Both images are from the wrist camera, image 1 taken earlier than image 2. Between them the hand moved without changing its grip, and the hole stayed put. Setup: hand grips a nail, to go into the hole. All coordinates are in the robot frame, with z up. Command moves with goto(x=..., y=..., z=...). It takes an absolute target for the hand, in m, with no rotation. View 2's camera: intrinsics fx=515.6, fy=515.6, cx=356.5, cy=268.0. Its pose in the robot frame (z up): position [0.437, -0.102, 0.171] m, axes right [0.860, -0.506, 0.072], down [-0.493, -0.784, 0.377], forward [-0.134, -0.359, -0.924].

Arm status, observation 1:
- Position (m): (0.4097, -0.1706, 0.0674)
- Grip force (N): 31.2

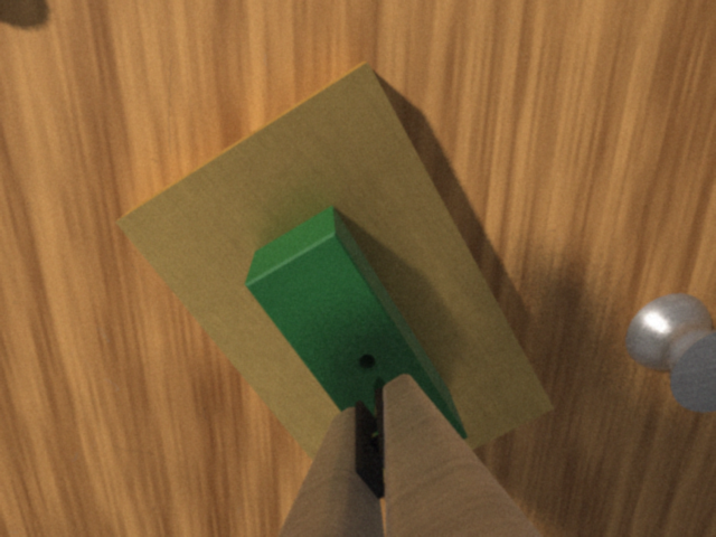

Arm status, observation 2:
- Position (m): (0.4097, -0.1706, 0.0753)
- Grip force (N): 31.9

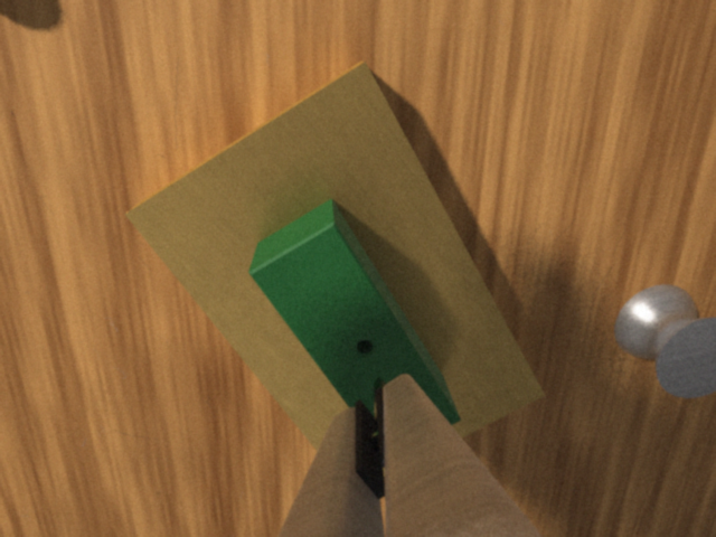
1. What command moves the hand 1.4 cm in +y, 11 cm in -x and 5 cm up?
goto(x=0.2997, y=-0.1566, z=0.1253)
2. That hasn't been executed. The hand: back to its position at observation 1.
goto(x=0.4097, y=-0.1706, z=0.0674)
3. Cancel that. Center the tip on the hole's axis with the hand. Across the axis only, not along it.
goto(x=0.4069, y=-0.1710, z=0.0753)
